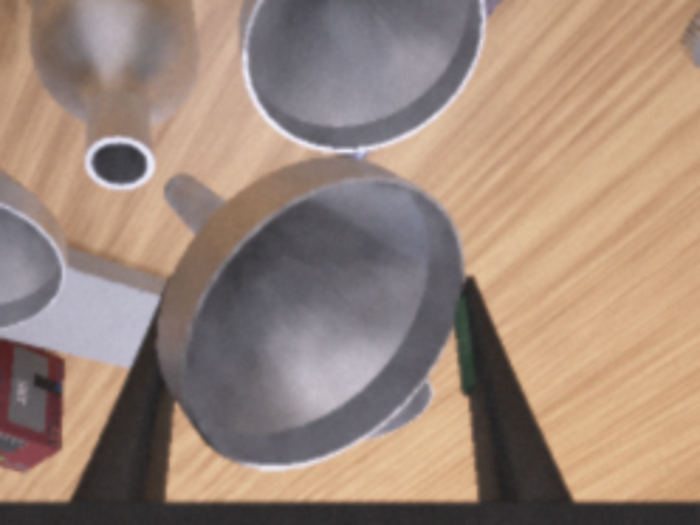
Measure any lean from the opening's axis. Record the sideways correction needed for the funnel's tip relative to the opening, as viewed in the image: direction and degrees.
Right, 18°
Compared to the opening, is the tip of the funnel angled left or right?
Left.
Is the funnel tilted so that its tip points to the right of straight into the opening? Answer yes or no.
no
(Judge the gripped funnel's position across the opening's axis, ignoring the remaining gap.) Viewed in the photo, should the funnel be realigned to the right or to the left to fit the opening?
Left
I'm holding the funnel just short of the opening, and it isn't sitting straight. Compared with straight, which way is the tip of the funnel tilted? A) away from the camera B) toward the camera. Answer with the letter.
A
